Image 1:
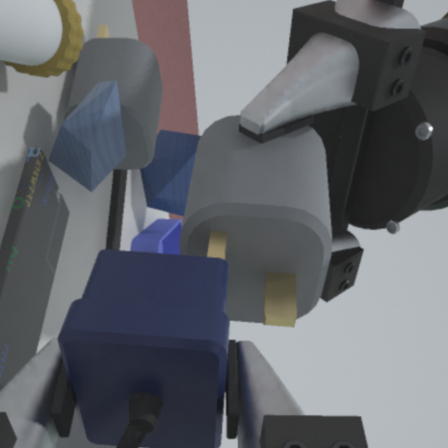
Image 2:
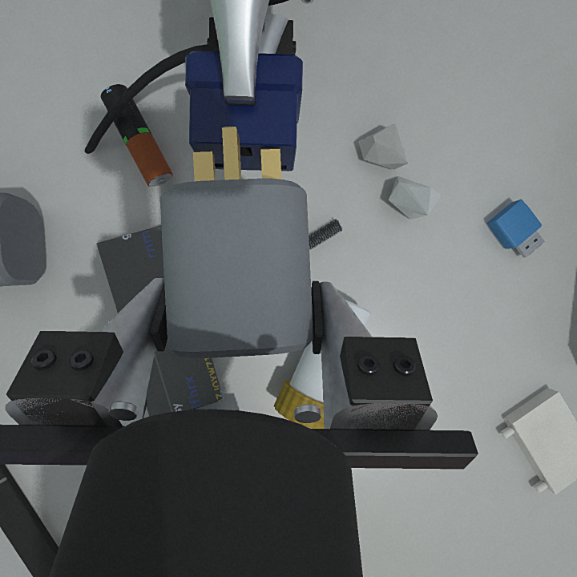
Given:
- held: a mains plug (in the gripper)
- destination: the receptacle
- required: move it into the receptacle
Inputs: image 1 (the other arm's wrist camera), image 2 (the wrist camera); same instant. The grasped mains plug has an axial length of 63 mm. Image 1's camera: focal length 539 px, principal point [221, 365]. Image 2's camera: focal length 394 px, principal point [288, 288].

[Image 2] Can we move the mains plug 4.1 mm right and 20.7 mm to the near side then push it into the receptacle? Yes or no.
No. That move goes the wrong way. Tilt the mains plug's back end 4 degrees left, pivoting on its tip. Shift the mains plug 4.1 mm right and 20.7 mm to the far side. Then push it straight in.
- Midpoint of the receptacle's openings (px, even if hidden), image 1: [165, 310]
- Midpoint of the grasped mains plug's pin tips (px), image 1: [249, 319]
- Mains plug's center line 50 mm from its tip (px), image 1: [257, 200]
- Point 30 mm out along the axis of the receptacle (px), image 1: [180, 239]
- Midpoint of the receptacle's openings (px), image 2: [246, 158]
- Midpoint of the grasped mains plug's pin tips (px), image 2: [233, 140]
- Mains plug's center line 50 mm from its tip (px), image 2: [242, 303]
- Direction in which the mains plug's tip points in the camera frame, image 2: [-0.05, -1.00, -0.02]
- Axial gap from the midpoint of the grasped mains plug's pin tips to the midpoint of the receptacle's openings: 1.1 mm
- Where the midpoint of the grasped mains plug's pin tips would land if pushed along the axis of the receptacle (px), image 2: [234, 137]
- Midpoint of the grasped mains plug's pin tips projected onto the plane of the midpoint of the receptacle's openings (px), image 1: [249, 322]
